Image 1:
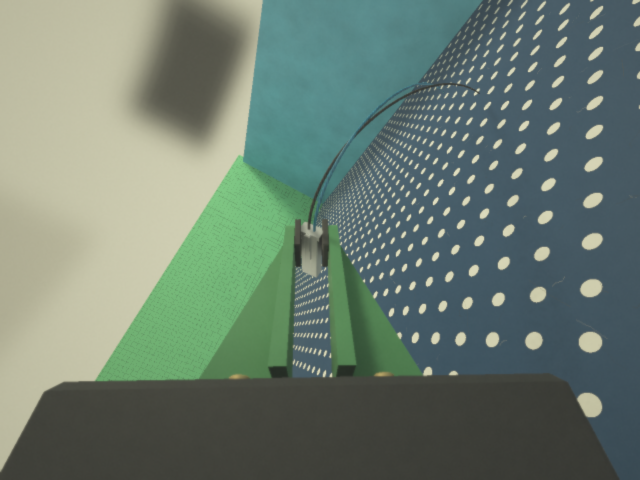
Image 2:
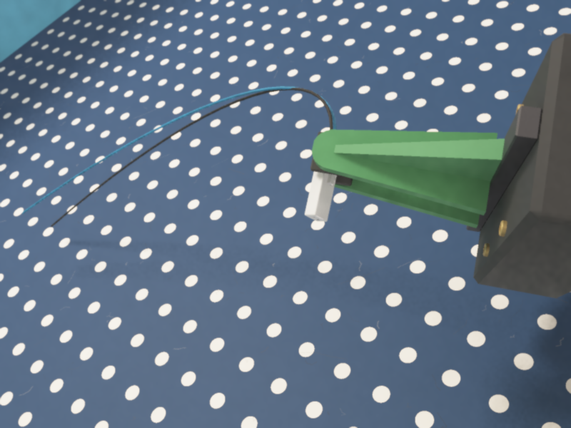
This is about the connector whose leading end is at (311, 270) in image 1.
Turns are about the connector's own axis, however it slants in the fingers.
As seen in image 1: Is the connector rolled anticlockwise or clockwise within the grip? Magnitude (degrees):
29 degrees clockwise
